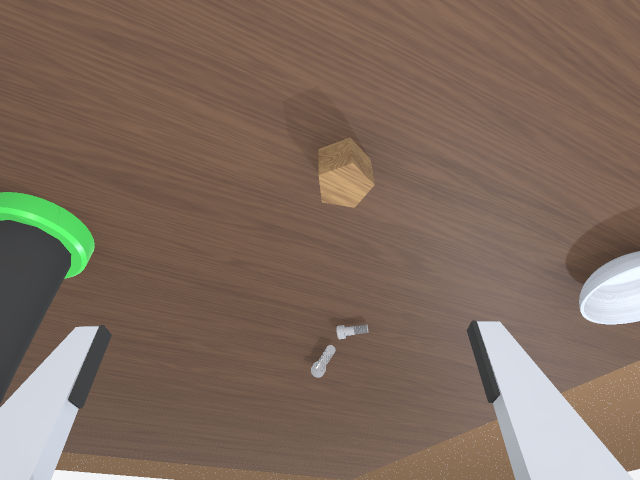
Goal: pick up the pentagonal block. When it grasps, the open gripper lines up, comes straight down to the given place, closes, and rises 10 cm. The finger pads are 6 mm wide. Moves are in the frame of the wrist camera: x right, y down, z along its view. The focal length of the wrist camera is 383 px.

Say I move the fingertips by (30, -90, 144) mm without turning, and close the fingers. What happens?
It slips out as the fingers close.

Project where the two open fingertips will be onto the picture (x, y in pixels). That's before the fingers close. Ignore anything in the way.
(269, 147) and (429, 145)

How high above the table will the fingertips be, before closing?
9 mm
